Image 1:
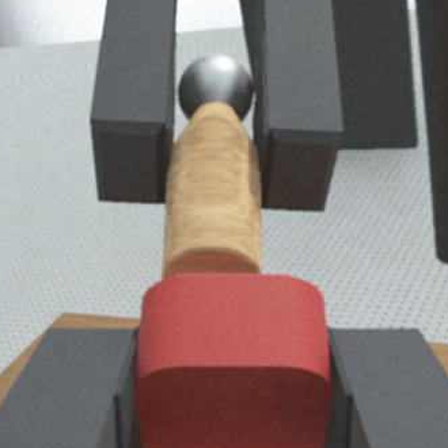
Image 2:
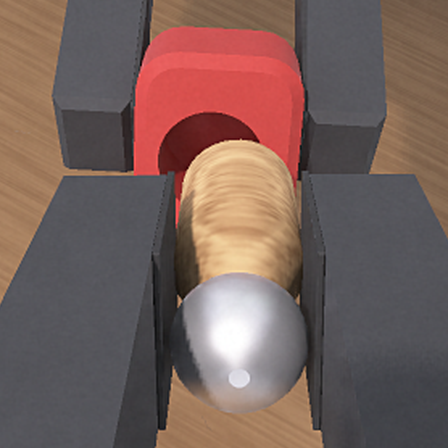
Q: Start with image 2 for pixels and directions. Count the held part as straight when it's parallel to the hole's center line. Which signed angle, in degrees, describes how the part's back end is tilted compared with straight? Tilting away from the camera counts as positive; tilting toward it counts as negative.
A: -3°
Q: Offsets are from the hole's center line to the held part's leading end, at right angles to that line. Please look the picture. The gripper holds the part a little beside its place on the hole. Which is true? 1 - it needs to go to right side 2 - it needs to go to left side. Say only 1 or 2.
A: 2
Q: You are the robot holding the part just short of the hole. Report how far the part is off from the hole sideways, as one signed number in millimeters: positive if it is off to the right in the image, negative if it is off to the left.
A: +4.5 mm
